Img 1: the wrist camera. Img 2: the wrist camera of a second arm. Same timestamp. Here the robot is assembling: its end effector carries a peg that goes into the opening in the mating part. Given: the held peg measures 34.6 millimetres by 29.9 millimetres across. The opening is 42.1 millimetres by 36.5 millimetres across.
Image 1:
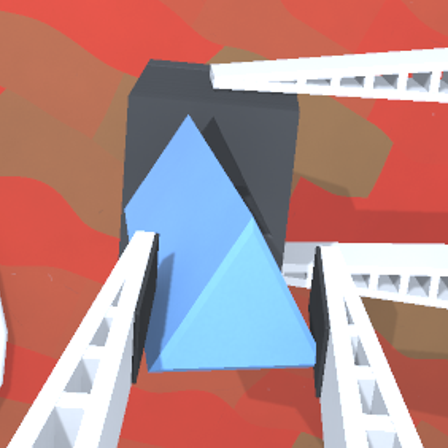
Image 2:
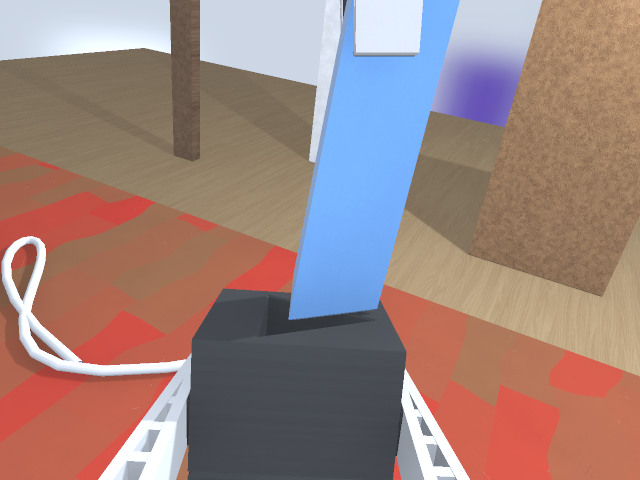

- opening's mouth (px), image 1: (206, 194)
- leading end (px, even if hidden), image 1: (183, 177)
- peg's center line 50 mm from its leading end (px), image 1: (206, 231)
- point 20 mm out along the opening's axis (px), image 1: (202, 221)
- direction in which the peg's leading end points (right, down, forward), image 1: [-0.22, -0.13, 0.97]
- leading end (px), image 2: (319, 301)
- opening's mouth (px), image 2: (301, 315)
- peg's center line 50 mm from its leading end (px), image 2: (350, 159)
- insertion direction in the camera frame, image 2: [-0.07, 0.98, 0.17]
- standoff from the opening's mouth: 0.0027 m
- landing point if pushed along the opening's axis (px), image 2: (318, 309)
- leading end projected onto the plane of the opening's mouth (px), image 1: (184, 173)

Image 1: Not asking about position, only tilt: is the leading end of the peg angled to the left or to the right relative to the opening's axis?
left

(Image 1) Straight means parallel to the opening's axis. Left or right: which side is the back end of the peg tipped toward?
Right

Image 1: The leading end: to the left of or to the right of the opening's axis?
left

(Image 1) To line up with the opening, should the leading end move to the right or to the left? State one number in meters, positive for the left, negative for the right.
-0.0081

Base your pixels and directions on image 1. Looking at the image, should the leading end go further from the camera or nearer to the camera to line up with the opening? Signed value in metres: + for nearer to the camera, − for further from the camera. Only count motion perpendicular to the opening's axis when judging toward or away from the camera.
-0.0052

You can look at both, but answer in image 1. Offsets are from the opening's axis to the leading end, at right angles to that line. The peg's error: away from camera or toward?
Toward the camera.

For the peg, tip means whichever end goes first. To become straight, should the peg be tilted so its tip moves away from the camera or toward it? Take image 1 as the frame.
It should be tilted so its tip moves toward the camera.

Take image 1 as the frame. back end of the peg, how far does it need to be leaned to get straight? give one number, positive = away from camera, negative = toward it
+8°

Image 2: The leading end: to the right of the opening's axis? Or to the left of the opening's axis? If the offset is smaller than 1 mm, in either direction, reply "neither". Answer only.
right

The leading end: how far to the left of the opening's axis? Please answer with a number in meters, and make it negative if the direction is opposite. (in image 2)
-0.0058

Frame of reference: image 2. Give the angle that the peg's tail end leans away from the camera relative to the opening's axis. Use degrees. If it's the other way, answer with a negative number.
-11
